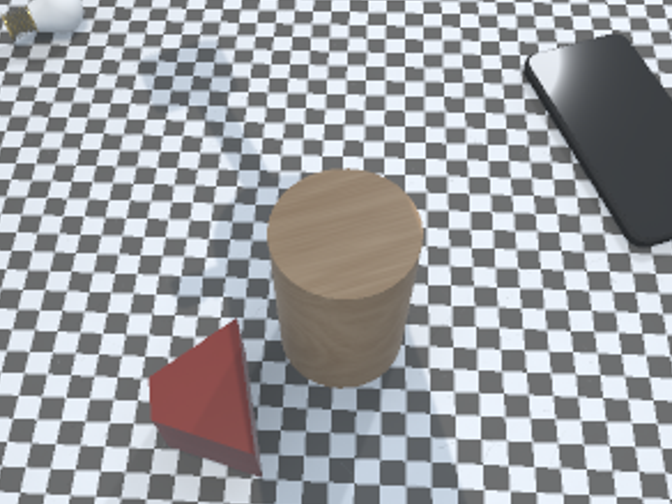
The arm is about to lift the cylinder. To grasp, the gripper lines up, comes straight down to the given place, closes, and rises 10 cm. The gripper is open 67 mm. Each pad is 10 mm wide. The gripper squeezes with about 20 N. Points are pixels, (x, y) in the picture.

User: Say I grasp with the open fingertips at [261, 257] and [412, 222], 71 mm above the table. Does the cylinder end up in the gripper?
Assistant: Yes
